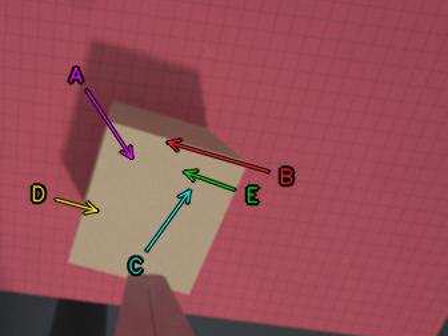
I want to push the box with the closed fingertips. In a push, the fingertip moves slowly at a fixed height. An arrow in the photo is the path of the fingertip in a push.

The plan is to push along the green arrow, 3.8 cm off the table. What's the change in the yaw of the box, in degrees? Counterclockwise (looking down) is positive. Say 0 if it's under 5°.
16
